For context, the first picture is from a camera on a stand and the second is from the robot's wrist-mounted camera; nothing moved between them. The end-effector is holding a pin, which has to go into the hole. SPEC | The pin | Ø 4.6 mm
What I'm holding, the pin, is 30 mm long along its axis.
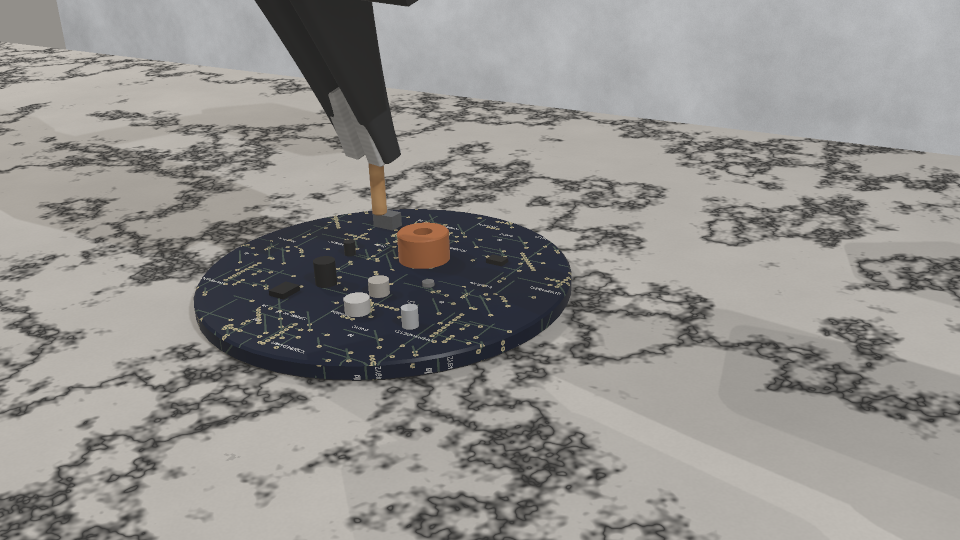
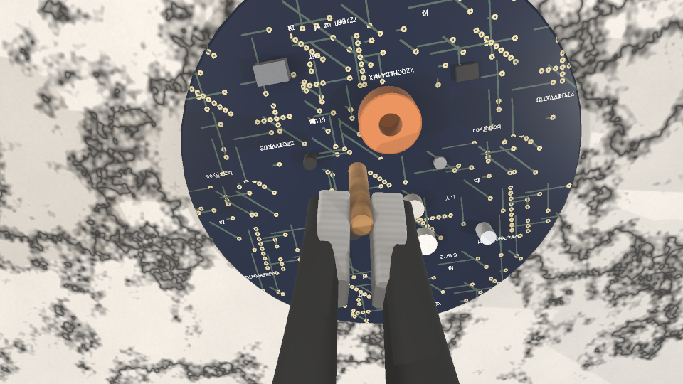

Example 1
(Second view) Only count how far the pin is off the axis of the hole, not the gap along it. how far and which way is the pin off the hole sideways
10.4 mm left
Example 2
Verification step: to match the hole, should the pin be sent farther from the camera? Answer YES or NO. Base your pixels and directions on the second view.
NO
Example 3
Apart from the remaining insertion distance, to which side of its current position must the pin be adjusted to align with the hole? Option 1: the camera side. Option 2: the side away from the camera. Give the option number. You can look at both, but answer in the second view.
1
